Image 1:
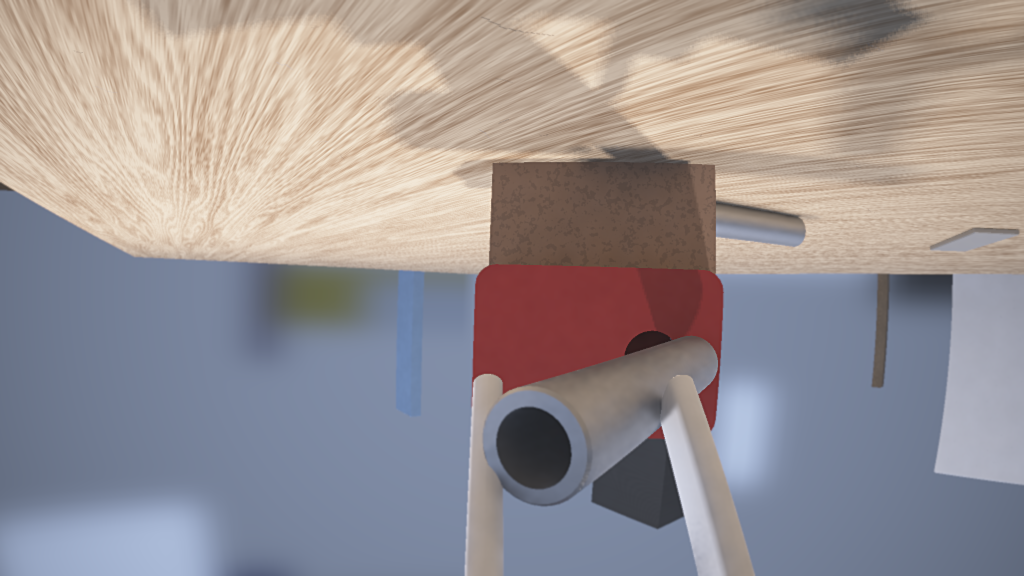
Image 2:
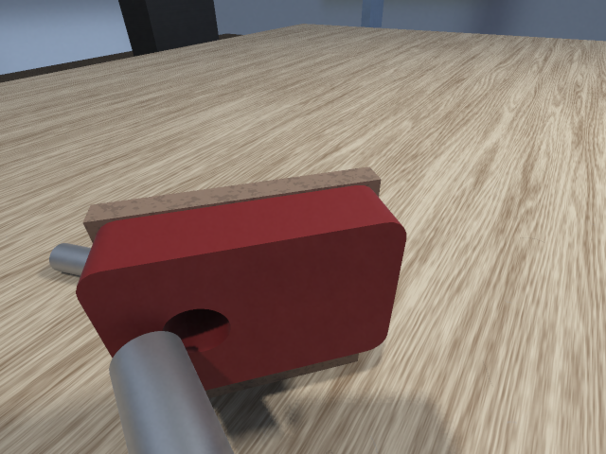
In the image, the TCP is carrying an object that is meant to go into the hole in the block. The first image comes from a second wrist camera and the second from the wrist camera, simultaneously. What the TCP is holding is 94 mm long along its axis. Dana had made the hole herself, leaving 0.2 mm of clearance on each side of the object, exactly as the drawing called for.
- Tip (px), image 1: (690,363)
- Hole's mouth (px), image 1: (651,358)
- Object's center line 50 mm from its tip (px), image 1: (638,393)
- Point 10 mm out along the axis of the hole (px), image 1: (653,362)
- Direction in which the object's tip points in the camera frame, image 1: [0.53, 0.01, 0.85]
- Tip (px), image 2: (148,358)
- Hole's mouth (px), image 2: (197,331)
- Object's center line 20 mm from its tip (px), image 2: (173,431)
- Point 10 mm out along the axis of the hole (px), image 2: (197,365)
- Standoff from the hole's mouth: 5.3 mm
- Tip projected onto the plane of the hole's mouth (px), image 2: (150,340)
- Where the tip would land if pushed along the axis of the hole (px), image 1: (688,361)
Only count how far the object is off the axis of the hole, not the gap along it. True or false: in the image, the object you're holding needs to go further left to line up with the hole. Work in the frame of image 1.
True
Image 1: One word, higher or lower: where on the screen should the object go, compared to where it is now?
higher
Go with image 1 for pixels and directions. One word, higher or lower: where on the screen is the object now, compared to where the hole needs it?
lower
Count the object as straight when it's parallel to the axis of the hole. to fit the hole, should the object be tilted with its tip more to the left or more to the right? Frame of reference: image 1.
left
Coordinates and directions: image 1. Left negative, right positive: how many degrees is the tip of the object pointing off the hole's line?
19.8°
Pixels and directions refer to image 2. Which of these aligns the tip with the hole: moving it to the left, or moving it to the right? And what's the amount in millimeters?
Right, 11.1 mm
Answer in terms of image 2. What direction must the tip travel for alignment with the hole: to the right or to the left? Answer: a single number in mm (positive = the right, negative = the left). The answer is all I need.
11.1
